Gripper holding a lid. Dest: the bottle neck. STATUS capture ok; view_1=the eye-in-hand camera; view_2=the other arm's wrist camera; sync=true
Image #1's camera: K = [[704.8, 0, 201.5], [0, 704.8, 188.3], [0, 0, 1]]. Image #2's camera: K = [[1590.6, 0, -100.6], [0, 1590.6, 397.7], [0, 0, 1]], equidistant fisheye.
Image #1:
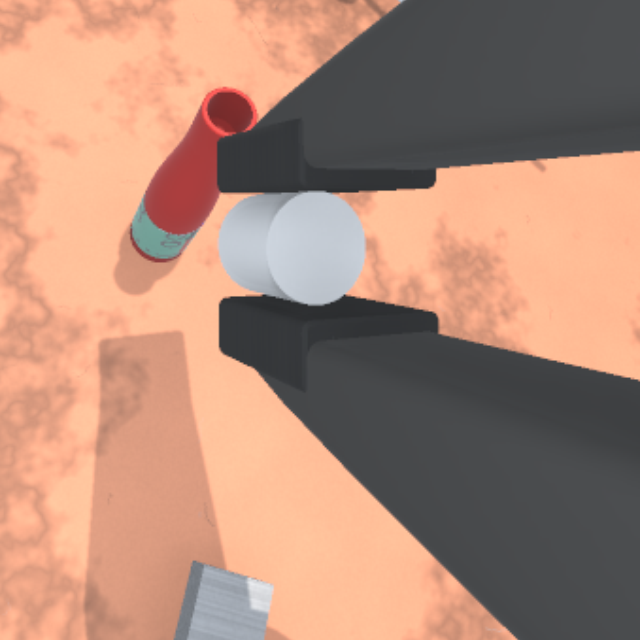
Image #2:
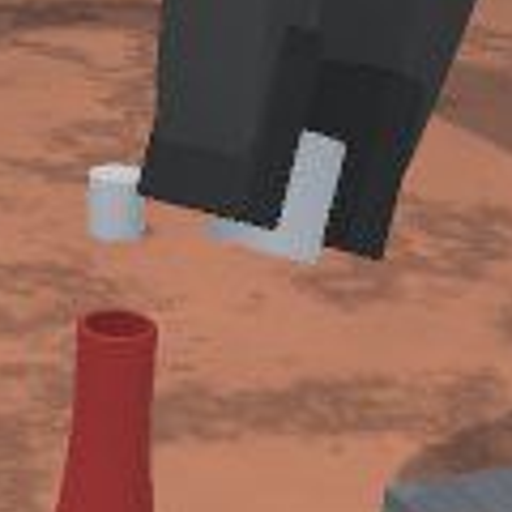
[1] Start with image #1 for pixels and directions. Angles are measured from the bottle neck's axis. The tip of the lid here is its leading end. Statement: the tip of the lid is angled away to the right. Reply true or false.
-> false
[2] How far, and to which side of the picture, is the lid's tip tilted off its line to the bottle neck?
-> 8.0° to the left
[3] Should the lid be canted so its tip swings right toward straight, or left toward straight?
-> Right
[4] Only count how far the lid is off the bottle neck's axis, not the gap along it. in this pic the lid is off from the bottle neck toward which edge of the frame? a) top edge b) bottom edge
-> b
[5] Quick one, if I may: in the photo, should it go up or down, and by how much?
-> Up, 26.5 mm
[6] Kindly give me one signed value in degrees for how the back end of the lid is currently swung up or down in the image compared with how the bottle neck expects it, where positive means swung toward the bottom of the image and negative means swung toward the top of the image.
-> +19.8°
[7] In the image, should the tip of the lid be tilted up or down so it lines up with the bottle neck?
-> down
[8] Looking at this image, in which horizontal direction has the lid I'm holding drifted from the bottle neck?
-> To the right.
